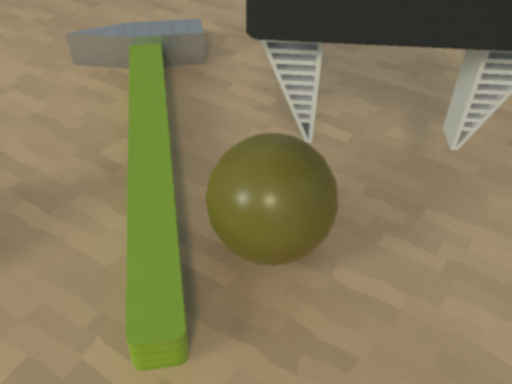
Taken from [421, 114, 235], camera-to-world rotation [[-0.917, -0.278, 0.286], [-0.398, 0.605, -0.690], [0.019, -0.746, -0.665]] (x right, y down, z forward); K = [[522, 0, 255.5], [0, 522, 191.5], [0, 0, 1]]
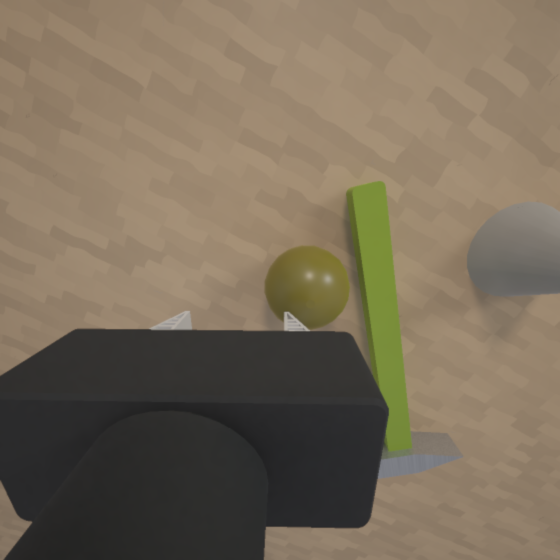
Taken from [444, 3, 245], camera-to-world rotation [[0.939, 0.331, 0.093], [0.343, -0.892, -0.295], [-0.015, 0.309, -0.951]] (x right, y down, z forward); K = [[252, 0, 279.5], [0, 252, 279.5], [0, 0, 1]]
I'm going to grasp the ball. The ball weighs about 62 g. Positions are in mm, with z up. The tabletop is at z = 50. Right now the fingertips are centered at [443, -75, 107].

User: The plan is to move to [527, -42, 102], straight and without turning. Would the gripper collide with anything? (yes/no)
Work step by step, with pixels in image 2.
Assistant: Path of the gripper's tip: [237, 323] to [383, 317]
Height above the table: 57 mm to 52 mm
After 4 mm, a finger hits the ball at [296, 311].
Answer: yes
